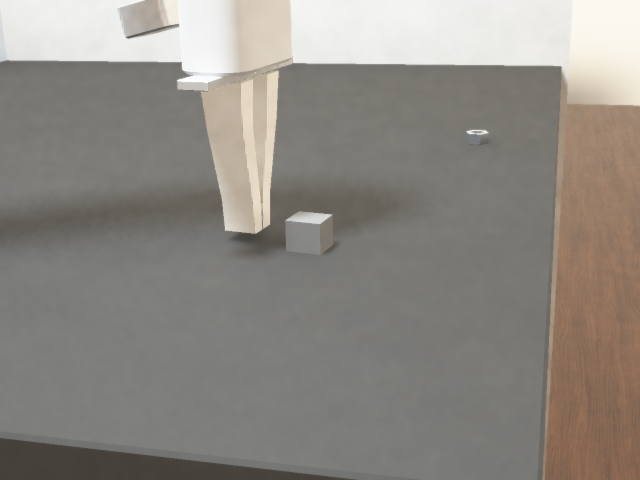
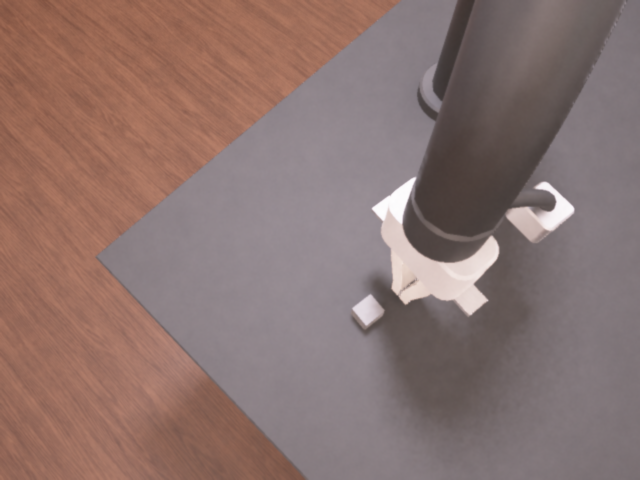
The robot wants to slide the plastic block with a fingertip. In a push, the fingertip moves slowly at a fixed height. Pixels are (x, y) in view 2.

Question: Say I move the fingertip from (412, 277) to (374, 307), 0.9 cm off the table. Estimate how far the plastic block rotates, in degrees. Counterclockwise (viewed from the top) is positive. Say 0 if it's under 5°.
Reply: 0
